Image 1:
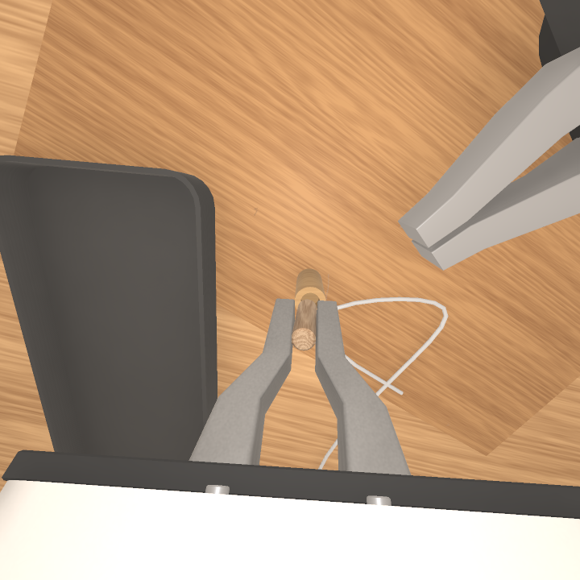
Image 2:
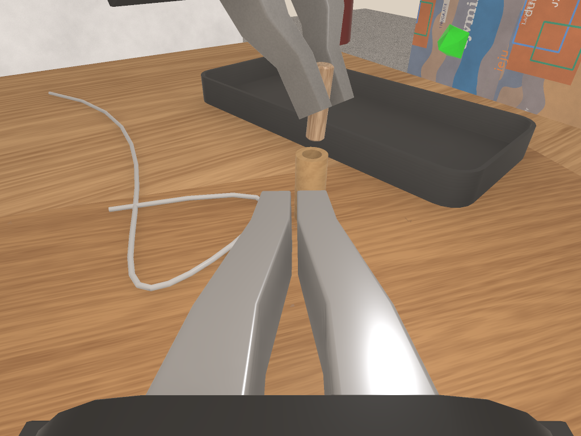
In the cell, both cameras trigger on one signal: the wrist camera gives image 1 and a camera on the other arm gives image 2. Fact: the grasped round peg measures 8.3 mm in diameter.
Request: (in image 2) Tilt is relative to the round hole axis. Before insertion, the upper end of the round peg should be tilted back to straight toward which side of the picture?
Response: Left
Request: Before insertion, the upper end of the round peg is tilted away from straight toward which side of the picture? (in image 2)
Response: Right
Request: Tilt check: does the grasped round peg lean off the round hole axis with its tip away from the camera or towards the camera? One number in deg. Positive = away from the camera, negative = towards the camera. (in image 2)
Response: -1
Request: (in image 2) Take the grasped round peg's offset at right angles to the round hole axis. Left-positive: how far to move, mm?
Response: 1.0 mm
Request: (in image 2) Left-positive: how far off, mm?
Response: -1.0 mm
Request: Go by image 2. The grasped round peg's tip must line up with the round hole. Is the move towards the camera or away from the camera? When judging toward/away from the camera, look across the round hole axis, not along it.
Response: towards
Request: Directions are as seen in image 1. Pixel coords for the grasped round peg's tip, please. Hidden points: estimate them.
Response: (307,307)
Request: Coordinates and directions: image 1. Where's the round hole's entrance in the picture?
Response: (310,301)
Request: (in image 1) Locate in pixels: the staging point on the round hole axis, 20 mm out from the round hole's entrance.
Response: (311,320)
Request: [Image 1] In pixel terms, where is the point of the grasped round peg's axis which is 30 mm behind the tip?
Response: (303,337)
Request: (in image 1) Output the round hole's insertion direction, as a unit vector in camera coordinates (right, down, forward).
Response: [0.02, -0.31, 0.95]
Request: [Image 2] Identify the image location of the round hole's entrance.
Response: (311,154)
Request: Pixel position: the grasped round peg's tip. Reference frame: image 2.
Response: (314,138)
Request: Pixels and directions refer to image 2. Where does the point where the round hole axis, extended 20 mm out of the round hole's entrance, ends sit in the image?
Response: (314,111)
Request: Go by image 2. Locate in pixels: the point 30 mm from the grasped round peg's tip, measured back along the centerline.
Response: (323,69)
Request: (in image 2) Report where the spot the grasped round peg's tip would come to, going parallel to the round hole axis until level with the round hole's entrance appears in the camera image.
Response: (314,153)
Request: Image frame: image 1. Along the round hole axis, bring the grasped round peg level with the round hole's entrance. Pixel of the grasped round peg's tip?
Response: (307,301)
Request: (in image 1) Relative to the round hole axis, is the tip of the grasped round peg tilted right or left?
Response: right
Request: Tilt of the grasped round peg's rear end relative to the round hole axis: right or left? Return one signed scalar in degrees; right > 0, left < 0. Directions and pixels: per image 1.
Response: -3
